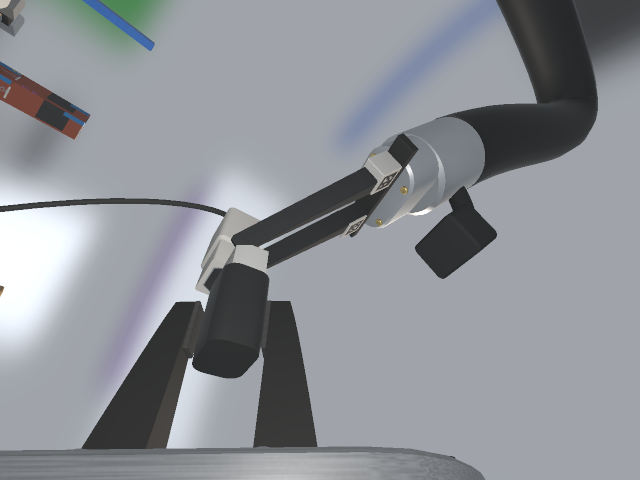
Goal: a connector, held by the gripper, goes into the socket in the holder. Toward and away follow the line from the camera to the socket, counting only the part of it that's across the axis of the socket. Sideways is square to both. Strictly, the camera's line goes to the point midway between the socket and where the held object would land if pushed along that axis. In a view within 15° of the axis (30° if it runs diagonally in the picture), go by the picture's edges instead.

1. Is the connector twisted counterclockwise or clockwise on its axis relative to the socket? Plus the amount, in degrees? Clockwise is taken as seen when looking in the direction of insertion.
Counterclockwise, 1°
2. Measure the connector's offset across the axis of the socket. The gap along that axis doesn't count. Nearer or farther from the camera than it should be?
nearer
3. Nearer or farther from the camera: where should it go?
farther
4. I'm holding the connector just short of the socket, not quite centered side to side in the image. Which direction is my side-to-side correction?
Leftward.
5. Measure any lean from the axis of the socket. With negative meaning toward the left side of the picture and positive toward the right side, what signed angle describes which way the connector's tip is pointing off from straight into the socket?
-3°
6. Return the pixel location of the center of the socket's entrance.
(221, 282)
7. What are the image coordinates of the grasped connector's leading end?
(244, 260)
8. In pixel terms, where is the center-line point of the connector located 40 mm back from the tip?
(225, 355)
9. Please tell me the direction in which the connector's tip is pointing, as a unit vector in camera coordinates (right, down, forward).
[-0.01, -0.67, 0.74]
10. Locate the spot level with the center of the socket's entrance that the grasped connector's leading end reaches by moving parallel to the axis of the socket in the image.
(249, 241)
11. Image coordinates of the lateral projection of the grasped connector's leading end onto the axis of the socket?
(215, 300)
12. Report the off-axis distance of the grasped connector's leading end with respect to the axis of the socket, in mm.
29.0 mm
